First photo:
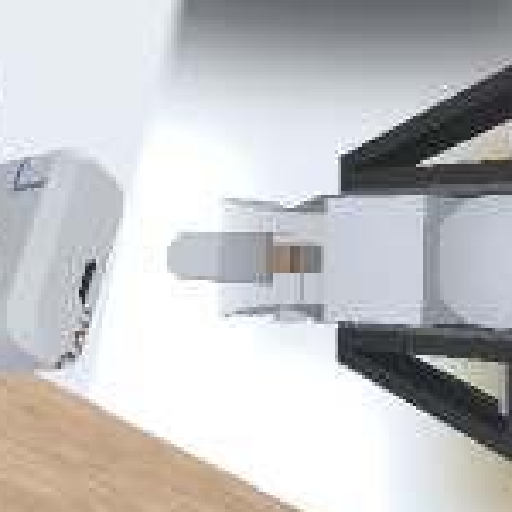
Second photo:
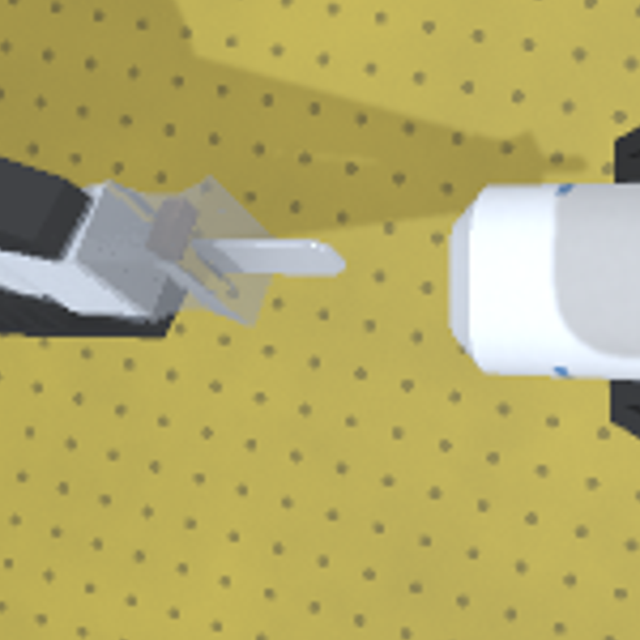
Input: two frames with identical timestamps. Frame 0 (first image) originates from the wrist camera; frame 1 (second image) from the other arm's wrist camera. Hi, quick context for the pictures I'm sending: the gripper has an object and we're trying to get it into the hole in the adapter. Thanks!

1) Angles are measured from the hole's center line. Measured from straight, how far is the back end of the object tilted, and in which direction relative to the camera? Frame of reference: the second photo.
8.7°, away from the camera
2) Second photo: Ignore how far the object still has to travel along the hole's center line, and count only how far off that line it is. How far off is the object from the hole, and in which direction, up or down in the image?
3.9 mm up
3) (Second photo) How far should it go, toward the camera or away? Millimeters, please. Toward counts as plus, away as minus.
+1.0 mm
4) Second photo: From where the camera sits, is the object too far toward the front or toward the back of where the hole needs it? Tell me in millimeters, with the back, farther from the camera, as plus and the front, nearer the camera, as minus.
+1.0 mm
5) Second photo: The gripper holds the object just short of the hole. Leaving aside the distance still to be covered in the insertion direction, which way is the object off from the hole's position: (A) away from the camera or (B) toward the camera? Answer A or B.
A
